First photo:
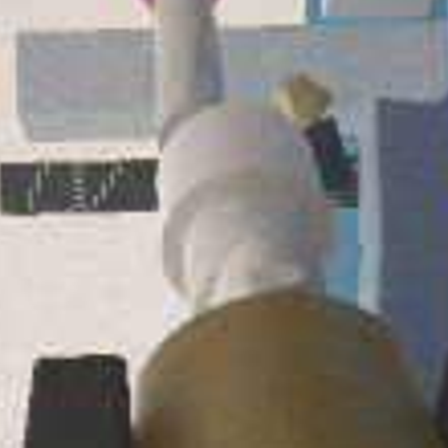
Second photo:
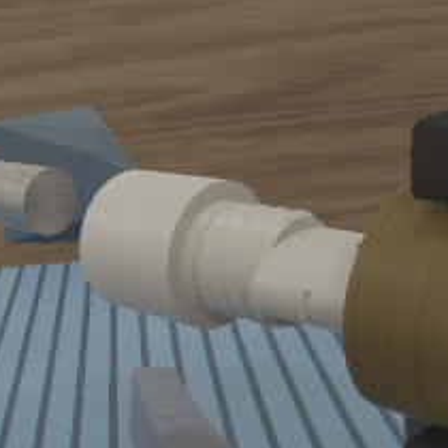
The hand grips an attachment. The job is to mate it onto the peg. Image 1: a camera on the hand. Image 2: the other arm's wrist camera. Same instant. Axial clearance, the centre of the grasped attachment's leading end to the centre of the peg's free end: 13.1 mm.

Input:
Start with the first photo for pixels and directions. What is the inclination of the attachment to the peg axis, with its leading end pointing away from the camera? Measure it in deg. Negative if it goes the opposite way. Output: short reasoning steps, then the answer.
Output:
Leading end at [235, 175]
30 mm back along its center line: [262, 335]
If it were straight, that would be at [260, 346]
The difference has a component of 9.8 px towards the camera
At about 8.49 px/mm, that's 9.8 / 8.49 = 1.2 mm
Its rear end leans asin(1.2 / 30) = 2° that way, so its leading end points away from the camera
Answer: 2
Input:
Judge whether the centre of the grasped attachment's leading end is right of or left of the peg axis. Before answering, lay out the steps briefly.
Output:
Leading end at [235, 175], peg at [195, 141]
Gap along the axis ≈ 13.1 mm
Pushed straight on, it lands at [227, 121]
Its miss has a component of 34.3 px right
Scale that way ≈ 8.04 px/mm
Offset = 34.3 / 8.04 = 4.3 mm
Answer: right
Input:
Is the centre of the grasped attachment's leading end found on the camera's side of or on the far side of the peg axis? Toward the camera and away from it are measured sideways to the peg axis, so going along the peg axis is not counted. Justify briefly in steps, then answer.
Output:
The first photo: leading end at [235, 175], peg at [195, 141]
The second photo: leading end at [129, 238], peg at [51, 202]
Let g be the gap along the axis, d the offset away from the first photo's camera, and s the offset to the right in the first photo
s ≈ 4.3 mm
In the first photo it looks 4.2 mm out along the axis: 0.47 g + 0.88 d - 0.03 s = 4.2
In the second photo it looks 10.9 mm out along the axis: 0.61 g - 0.7 d + 0.38 s = 10.9
Solving: g = 12.9 mm, d = -2.0 mm
Answer: camera's side
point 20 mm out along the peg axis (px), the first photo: [203, 229]
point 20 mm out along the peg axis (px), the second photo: [149, 220]
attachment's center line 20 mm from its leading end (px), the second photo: [251, 262]
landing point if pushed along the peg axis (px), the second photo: [68, 225]
